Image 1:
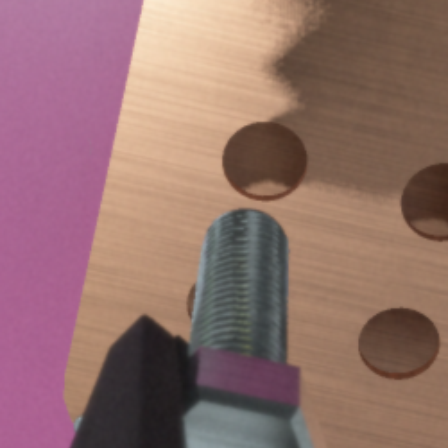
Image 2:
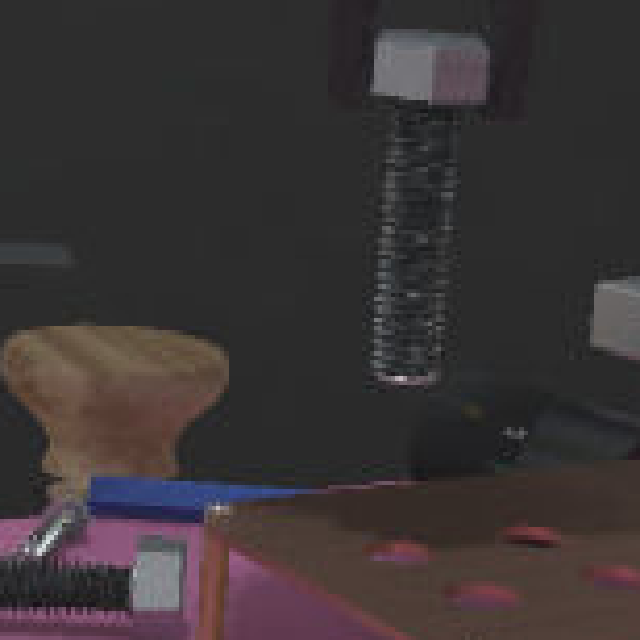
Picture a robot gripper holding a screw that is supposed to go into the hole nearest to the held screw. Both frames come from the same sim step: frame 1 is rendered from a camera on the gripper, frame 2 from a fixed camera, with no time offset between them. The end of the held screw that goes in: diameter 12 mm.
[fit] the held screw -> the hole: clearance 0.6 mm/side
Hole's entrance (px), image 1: [264, 161]
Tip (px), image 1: [245, 245]
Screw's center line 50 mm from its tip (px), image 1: [231, 437]
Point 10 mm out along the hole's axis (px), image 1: [263, 186]
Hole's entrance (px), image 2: [399, 552]
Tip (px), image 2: [404, 376]
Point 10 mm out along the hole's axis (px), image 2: [404, 496]
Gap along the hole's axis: 31.5 mm
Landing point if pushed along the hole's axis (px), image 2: [391, 553]
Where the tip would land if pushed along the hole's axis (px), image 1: [252, 160]

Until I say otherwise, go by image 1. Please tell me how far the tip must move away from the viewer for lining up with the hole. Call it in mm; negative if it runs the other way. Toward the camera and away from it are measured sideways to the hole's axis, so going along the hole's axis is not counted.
0.1

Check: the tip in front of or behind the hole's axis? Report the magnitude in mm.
In front, 0.1 mm

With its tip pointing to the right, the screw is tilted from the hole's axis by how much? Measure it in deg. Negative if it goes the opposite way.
0
